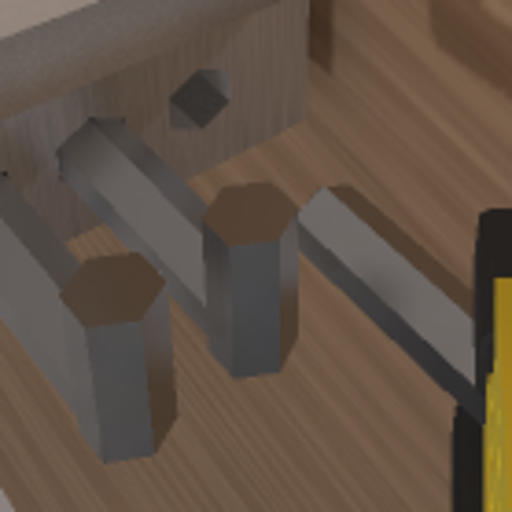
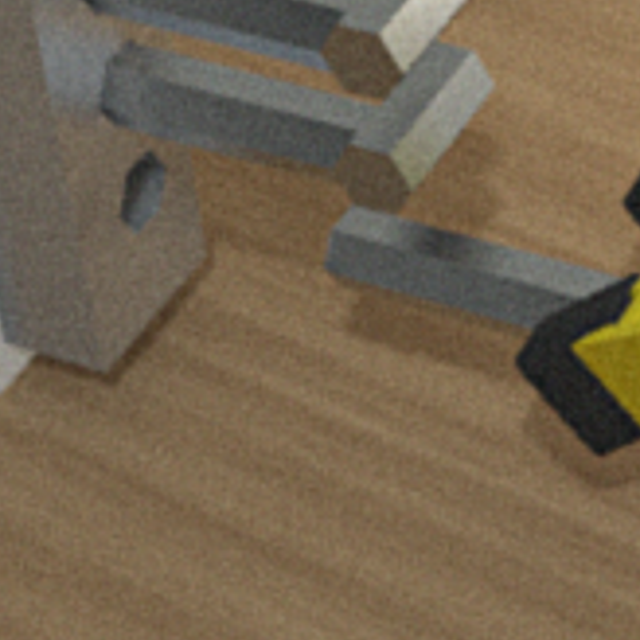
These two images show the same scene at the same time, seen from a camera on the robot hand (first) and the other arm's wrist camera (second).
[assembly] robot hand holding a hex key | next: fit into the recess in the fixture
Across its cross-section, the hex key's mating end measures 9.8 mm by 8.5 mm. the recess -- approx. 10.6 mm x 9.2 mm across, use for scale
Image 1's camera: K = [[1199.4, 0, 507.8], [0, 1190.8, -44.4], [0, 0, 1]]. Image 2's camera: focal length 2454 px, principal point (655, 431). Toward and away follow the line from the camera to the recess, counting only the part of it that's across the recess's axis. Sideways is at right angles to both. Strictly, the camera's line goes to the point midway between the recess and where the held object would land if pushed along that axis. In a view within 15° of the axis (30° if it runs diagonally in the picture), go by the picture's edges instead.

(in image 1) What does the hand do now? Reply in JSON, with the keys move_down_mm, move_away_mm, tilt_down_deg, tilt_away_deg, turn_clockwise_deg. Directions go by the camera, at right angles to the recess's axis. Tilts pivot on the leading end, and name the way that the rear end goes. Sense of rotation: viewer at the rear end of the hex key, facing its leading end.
{"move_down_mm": -0.3, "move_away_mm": 0.1, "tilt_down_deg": 0, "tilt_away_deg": 0, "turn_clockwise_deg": 0}
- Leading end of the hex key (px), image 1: (320, 212)
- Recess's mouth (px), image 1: (200, 99)
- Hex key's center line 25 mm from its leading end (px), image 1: (460, 341)
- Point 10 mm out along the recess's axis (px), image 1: (243, 139)
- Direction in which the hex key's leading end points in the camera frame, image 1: [-0.70, -0.45, 0.55]
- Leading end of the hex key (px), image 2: (341, 244)
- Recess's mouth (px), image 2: (143, 191)
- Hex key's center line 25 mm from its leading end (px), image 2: (539, 299)
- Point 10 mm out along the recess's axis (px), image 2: (217, 211)
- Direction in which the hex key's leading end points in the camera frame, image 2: [-0.92, -0.27, 0.27]
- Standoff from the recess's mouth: 26 mm
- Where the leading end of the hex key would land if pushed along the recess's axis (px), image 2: (142, 189)
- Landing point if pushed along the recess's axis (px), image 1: (198, 101)
